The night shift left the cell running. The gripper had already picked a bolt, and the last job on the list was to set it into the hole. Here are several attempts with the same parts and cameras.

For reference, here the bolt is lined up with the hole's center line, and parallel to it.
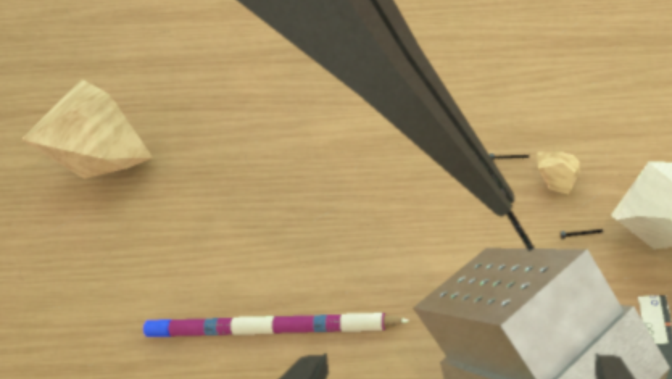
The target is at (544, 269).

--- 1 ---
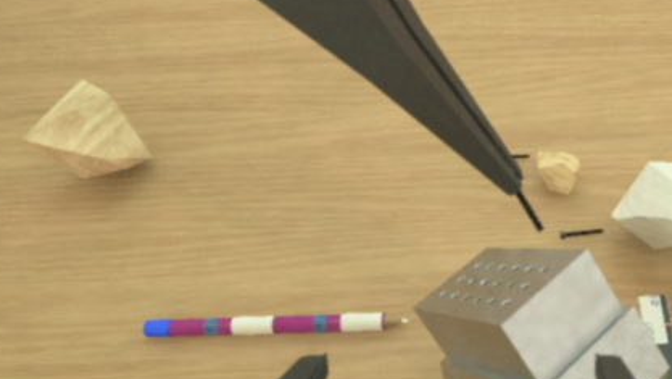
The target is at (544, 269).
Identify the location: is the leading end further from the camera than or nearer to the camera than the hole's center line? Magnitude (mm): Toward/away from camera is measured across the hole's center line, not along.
nearer, 2 mm
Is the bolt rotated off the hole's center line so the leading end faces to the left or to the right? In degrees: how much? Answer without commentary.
0°

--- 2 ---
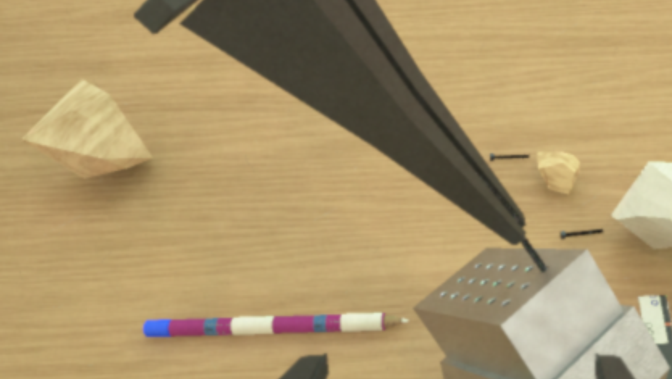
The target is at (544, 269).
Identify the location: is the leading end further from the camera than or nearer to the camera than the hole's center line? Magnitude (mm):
0 mm
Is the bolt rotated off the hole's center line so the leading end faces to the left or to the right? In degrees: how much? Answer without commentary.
right, 3°

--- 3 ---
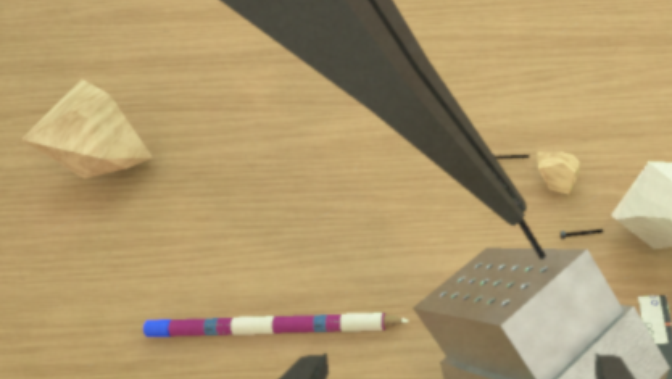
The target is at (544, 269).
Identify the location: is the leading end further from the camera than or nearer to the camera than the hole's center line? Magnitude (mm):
nearer, 1 mm
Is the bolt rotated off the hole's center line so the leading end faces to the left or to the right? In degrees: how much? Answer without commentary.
0°

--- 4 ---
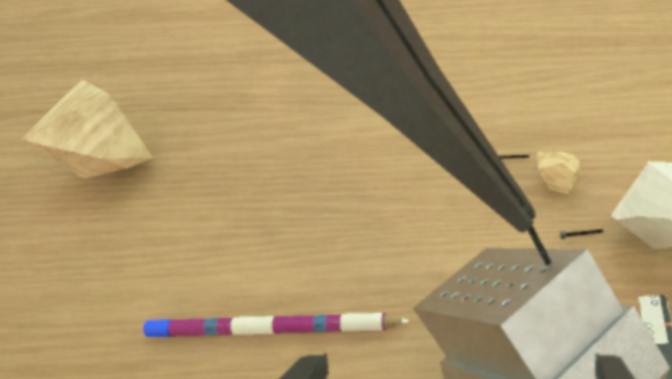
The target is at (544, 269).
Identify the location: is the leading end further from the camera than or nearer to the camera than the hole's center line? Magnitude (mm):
further, 2 mm
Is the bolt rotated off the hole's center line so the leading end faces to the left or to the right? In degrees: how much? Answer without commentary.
left, 3°

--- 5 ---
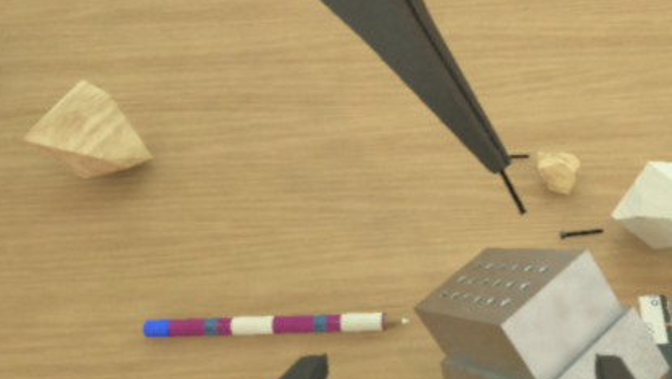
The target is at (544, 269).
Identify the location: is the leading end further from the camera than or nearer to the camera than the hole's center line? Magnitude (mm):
further, 5 mm
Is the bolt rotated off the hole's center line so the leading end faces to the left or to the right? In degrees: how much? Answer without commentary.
left, 4°

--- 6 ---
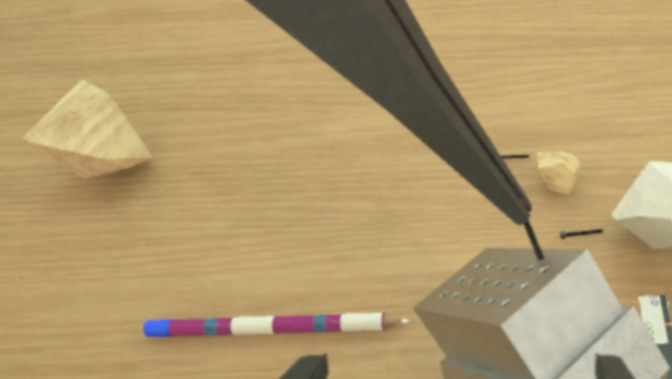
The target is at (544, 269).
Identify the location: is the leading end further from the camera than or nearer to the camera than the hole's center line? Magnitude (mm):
further, 10 mm
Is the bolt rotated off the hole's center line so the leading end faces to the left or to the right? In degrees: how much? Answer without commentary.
left, 9°

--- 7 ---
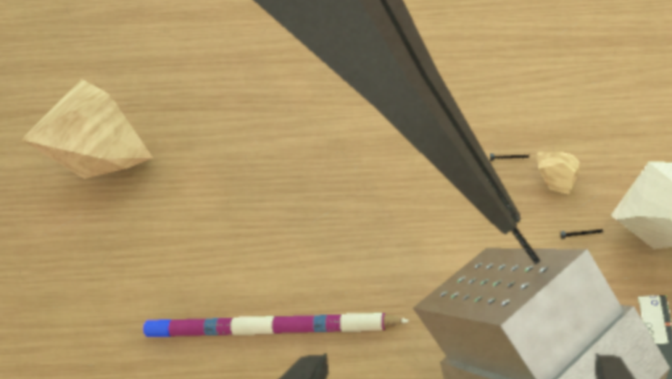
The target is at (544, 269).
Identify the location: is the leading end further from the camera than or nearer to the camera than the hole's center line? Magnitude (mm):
further, 7 mm
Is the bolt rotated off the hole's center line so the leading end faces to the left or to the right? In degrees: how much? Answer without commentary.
right, 4°
